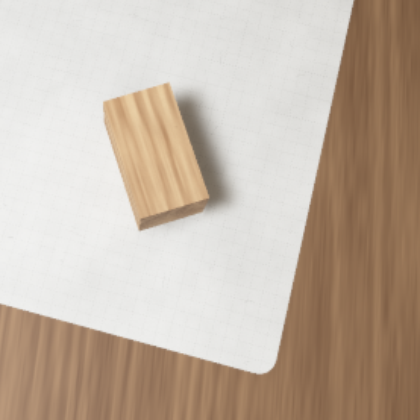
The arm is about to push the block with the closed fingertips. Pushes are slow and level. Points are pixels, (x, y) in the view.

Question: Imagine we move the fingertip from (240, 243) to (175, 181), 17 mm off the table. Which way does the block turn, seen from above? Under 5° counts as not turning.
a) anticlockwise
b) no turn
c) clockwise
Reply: b
